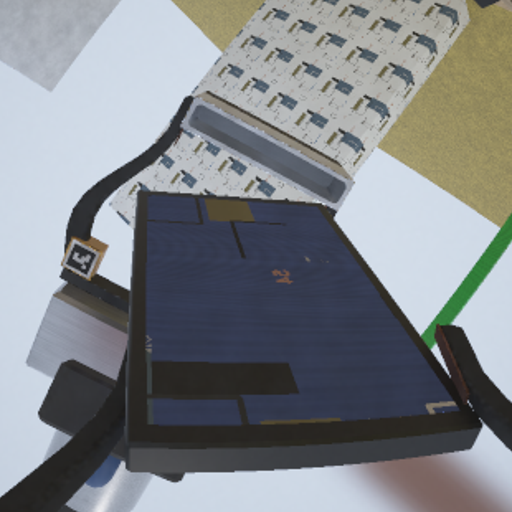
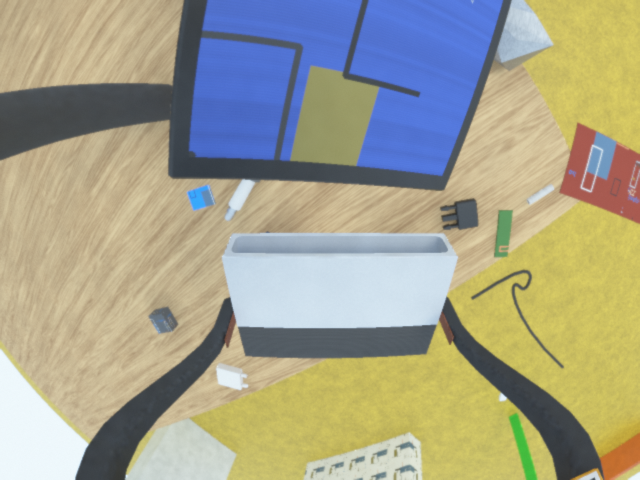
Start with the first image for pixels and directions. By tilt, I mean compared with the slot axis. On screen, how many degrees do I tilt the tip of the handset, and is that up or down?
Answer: 8°, down
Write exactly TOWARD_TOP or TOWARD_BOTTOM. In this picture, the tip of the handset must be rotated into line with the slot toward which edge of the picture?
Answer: TOWARD_BOTTOM
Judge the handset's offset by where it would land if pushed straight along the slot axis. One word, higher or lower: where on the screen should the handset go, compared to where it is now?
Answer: higher
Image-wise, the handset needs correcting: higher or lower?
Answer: Higher
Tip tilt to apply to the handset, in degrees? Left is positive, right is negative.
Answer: -10°
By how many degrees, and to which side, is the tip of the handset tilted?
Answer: 10° to the left
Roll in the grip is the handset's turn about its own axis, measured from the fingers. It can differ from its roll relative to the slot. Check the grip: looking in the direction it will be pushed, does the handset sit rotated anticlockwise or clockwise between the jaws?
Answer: It sits rotated clockwise between the jaws.
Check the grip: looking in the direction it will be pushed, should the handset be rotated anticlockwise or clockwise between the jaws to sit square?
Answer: It should be rotated anticlockwise between the jaws.
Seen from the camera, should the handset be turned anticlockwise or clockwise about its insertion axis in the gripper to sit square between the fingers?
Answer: Anticlockwise
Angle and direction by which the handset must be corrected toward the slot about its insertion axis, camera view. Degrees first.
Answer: 21° clockwise
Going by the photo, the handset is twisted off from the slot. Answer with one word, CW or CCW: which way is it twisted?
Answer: CCW
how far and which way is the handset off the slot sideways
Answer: 14.2 mm left
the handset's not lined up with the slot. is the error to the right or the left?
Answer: to the left
